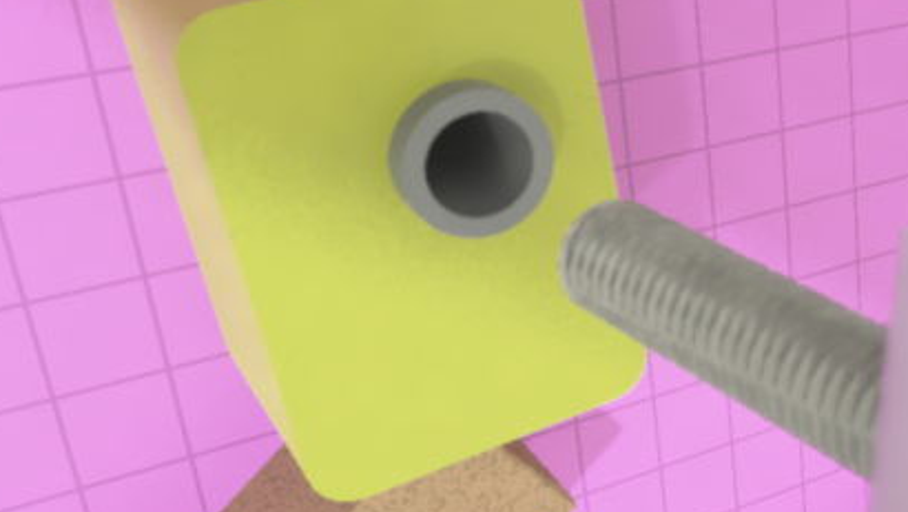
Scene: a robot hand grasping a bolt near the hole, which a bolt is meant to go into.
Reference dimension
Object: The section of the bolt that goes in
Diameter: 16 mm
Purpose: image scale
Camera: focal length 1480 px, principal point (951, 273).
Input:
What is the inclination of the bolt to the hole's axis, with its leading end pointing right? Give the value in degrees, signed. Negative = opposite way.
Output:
-7
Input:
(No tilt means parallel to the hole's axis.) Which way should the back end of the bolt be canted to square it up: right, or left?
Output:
It should be canted left.
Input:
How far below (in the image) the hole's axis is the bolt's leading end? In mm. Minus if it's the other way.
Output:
-0.6
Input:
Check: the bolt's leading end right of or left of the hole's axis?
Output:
right
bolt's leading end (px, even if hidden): (609, 253)
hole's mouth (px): (480, 165)
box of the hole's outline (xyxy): [424, 111, 533, 218]
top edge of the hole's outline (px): (473, 111)
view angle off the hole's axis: 26°
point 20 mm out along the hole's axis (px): (529, 203)
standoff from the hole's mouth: 45.2 mm
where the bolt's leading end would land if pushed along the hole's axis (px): (486, 160)
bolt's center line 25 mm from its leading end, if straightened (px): (696, 320)
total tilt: 7°
